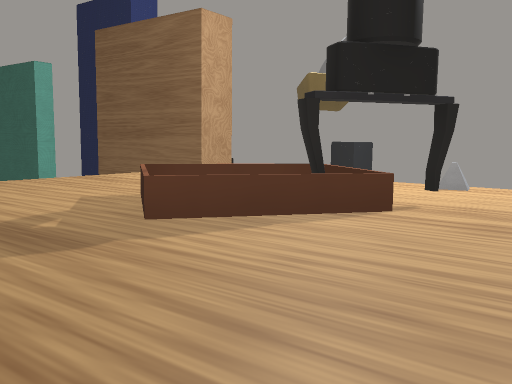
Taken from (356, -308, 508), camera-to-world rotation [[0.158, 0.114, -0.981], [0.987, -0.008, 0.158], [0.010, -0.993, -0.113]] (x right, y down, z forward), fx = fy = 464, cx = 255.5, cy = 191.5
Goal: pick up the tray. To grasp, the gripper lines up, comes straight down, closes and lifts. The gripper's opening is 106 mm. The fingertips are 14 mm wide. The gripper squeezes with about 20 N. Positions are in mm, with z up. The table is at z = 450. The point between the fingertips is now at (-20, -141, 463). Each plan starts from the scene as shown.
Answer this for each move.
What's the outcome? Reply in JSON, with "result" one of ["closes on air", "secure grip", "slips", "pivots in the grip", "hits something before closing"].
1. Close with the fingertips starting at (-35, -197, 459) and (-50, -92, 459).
{"result": "secure grip"}
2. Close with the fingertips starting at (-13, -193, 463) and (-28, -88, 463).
{"result": "secure grip"}
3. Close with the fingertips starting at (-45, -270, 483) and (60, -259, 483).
{"result": "closes on air"}
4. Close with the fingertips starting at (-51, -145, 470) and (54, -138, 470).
{"result": "hits something before closing"}
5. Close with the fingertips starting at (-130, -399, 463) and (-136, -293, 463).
{"result": "hits something before closing"}
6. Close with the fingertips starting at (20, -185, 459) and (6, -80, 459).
{"result": "closes on air"}
